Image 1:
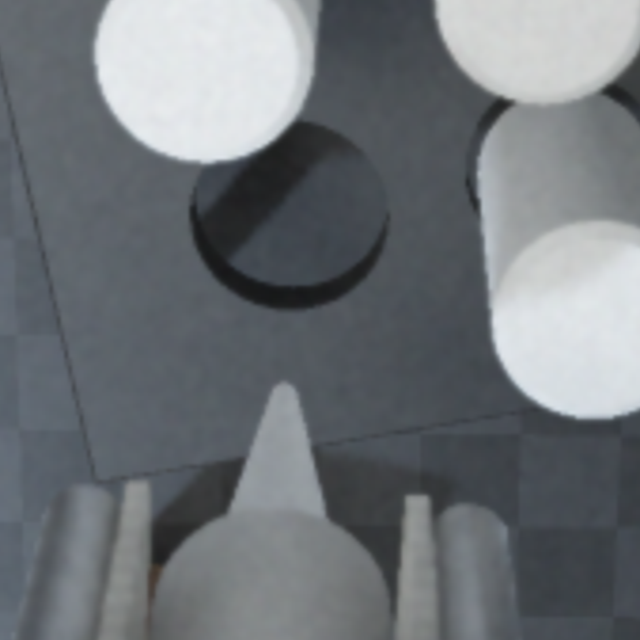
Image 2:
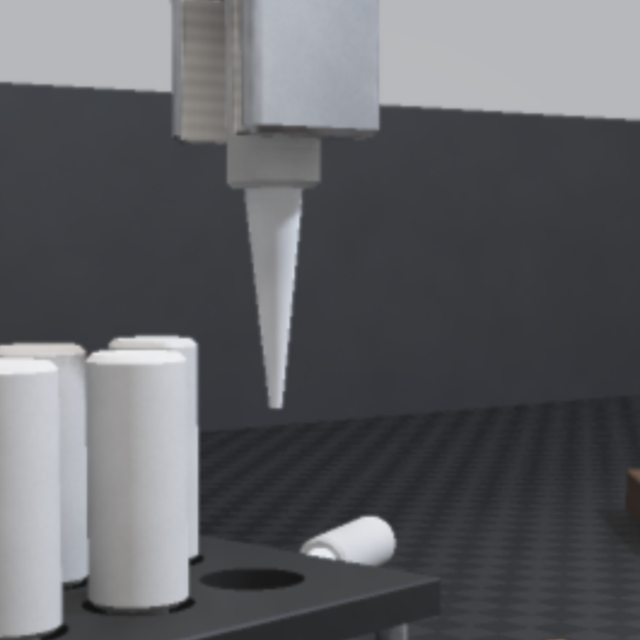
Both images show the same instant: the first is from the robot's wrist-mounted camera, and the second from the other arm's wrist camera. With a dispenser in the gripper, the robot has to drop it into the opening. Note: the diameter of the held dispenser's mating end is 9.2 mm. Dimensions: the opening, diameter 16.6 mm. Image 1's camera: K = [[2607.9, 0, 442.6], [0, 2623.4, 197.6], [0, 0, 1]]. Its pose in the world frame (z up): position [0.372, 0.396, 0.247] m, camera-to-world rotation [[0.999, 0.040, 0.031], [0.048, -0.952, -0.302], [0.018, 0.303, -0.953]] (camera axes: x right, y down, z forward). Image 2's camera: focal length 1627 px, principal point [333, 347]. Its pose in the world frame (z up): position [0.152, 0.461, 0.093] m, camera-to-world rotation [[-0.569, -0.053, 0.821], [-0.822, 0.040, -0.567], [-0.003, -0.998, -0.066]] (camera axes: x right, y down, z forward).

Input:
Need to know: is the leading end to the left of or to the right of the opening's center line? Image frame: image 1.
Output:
right
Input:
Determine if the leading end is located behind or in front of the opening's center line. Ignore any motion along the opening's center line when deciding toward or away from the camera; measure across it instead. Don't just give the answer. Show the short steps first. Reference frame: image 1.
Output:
Image 1: leading end at [284, 394], opening at [289, 216]
Image 2: leading end at [275, 407], opening at [252, 578]
Let g be the gap along the axis, d the offset away from image 1's camera, and s the offset to the right in image 1
s ≈ 1.2 mm
In image 1 it looks 13.1 mm out along the axis: 0.31 g + 0.95 d - 0.01 s = 13.1
In image 2 it looks 26.8 mm out along the axis: 0.98 g + 0.09 d + 0.18 s = 26.8
Solving: g = 26.7 mm, d = 5.1 mm
So: behind
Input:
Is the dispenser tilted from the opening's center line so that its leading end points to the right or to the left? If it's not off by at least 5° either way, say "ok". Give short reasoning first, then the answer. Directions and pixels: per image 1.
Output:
Leading end at [284, 394]
30 mm back along its center line: [274, 577]
If it were straight, that would be at [265, 574]
The difference has a component of 9.3 px to the right
At about 15.9 px/mm, that's 9.3 / 15.9 = 0.6 mm
Its rear end leans asin(0.6 / 30) = 1° that way, so its leading end points to the left
So: ok
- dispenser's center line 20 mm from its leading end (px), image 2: [274, 280]
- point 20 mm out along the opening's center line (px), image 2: [251, 452]
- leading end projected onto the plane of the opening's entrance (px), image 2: [276, 574]
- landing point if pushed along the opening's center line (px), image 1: [297, 274]
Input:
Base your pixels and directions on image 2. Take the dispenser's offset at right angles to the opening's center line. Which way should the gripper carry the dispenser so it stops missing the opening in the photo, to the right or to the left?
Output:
It should carry it to the left.
